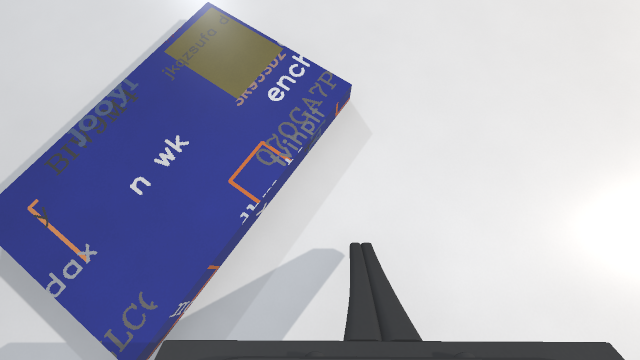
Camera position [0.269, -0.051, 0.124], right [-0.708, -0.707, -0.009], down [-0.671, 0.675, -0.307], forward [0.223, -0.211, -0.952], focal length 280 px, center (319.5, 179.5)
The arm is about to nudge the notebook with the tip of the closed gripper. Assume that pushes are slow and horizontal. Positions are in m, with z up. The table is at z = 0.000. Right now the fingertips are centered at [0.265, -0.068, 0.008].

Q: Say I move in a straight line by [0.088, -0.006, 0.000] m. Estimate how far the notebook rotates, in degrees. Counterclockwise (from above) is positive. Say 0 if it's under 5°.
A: 26

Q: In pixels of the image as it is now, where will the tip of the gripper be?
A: [233, 104]
